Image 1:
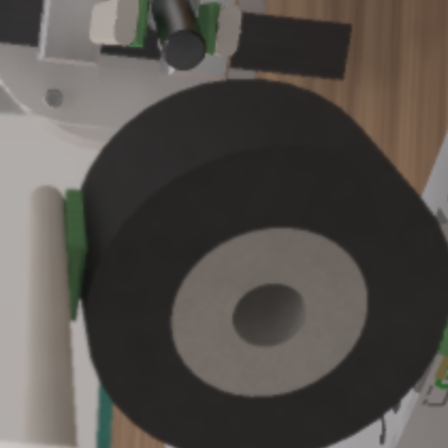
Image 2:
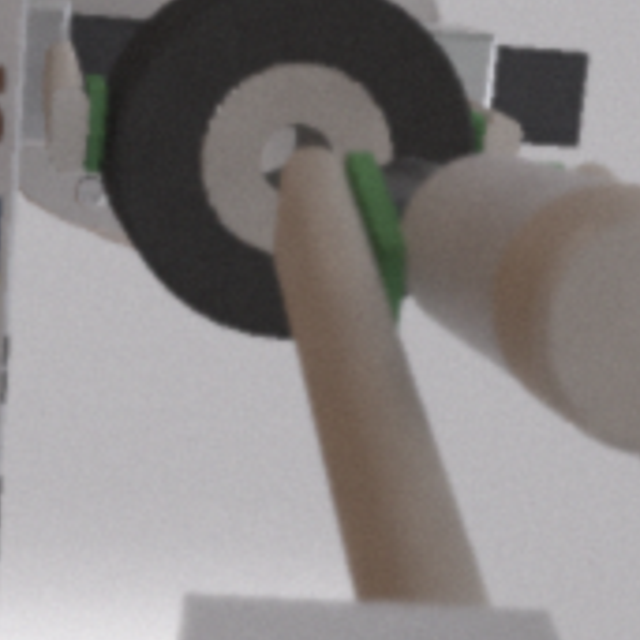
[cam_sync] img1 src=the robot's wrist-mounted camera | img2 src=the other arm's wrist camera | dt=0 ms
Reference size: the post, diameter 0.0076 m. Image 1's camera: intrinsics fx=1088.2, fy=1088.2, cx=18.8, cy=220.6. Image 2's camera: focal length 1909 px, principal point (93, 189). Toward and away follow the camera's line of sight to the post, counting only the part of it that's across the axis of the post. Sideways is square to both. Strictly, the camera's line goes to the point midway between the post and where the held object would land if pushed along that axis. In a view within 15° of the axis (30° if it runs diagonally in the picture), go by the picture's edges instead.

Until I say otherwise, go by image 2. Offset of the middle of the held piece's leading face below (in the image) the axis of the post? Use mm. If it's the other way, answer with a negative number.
0.9

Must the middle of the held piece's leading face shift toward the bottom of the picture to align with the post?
No

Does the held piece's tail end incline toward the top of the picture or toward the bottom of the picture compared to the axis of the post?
Up

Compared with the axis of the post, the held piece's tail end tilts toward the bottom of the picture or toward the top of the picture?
Up
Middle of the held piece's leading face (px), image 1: (229, 227)
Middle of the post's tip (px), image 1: (184, 50)
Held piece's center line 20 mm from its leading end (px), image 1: (267, 310)
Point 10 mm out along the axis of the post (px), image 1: (191, 71)
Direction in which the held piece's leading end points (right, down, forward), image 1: [-0.03, -0.44, 0.89]
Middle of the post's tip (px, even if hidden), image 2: (406, 207)
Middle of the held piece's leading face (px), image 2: (297, 160)
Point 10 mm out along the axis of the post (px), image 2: (380, 195)
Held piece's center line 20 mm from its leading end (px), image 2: (264, 139)
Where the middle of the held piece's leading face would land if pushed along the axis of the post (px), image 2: (419, 219)
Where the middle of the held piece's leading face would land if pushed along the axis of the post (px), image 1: (177, 55)

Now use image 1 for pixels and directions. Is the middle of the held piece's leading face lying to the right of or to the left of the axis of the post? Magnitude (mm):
Left, 1.4 mm

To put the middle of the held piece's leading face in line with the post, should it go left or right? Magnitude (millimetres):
Right, 1.4 mm
